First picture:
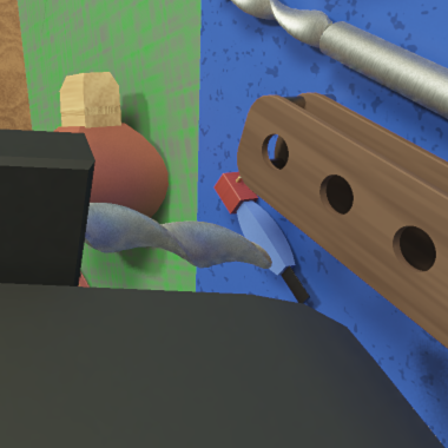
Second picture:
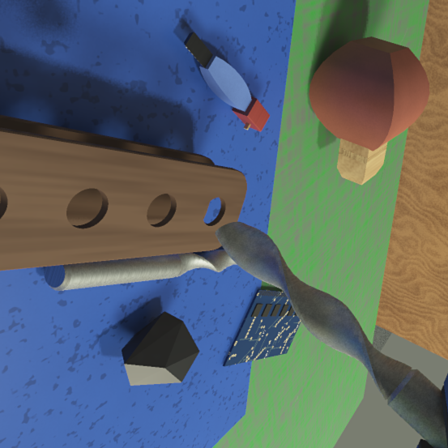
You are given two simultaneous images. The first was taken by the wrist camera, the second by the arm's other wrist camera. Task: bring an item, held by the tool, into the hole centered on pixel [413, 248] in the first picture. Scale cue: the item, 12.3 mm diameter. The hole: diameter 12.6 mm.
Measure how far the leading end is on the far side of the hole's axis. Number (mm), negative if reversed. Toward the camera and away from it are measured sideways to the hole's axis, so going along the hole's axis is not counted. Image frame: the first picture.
17
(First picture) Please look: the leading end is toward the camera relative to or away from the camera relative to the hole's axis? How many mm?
away, 17 mm
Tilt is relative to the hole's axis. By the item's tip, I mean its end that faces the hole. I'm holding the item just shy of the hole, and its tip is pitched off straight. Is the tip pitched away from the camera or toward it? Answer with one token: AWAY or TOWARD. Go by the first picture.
AWAY
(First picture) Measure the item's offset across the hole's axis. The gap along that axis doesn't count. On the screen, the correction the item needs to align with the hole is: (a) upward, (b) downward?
(b) downward
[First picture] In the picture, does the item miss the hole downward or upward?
It misses upward in the picture.
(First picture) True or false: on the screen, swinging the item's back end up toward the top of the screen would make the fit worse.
True
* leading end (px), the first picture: (255, 254)
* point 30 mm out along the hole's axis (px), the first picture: (324, 263)
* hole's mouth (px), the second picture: (88, 208)
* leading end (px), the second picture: (230, 229)
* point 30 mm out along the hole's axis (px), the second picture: (166, 248)
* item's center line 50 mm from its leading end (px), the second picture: (353, 341)
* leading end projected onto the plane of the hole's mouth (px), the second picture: (139, 186)
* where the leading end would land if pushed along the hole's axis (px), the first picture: (358, 239)
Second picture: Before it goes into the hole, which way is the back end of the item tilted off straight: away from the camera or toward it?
The back end is tilted 7° away from the camera.
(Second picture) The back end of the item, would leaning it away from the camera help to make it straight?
No
